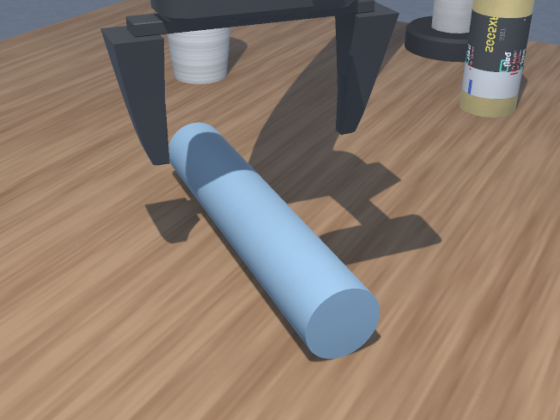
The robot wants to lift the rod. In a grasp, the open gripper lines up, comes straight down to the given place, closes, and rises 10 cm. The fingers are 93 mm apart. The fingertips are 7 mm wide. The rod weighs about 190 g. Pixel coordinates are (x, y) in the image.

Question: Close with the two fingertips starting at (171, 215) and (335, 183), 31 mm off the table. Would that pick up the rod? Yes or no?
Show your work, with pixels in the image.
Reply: Way in: clear.
The fingers overlap it by 6 mm from their tips.
They meet a corner or a slope.
That's too steep for friction to hold.
Answer: No
